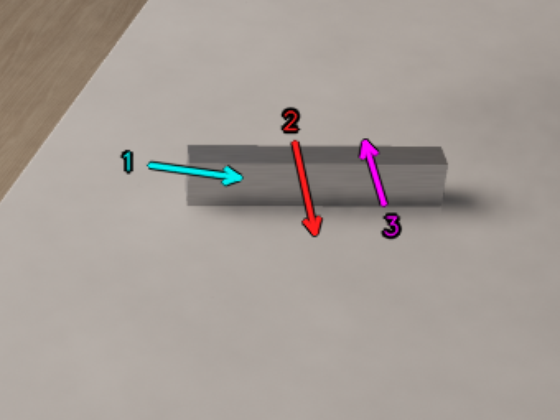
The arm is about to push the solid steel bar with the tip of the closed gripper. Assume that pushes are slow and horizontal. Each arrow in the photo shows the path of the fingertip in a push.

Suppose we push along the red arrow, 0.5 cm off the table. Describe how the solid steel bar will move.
It slides, and turns counterclockwise by about 25° (seen from above).
